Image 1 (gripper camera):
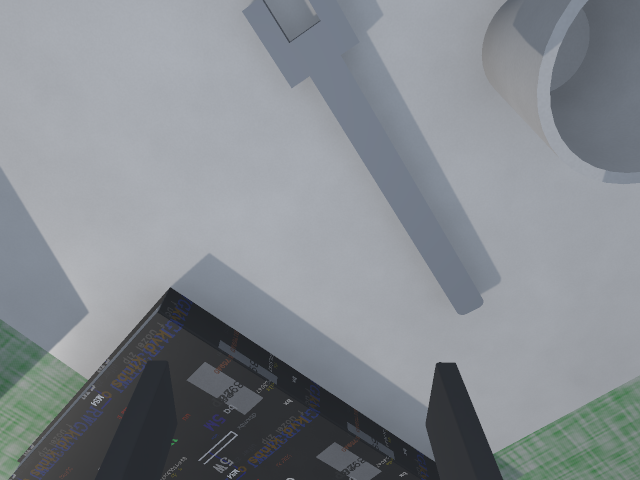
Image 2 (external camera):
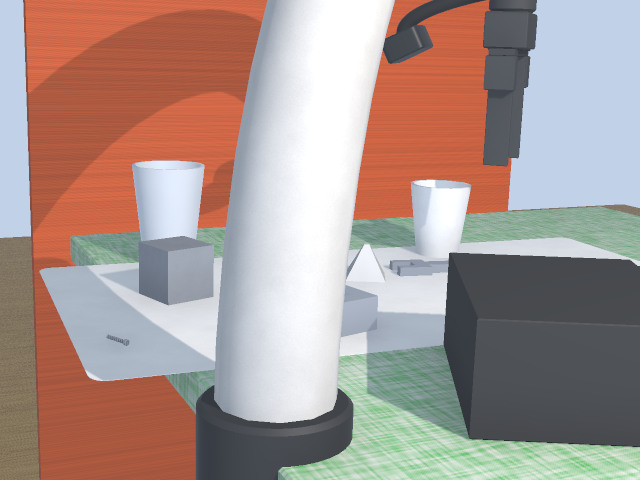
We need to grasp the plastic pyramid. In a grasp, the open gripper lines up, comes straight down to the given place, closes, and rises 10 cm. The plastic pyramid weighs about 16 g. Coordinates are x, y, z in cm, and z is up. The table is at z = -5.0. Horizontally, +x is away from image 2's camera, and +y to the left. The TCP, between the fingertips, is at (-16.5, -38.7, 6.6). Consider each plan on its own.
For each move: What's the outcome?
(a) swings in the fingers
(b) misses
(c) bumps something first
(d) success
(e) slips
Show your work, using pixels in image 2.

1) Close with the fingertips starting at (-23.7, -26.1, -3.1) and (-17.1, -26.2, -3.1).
Open fingertips: (367, 275) and (365, 259)
Their height above the table: 1.9 cm
Way in: a finger hits the plastic pyramid at (364, 244).
Answer: c

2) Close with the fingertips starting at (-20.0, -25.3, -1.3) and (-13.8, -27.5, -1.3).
Open fingertips: (357, 247) and (377, 234)
Their height above the table: 3.7 cm
Way in: clear.
Between the pads: nothing. They close 0.4 cm short of it.
Answer: b
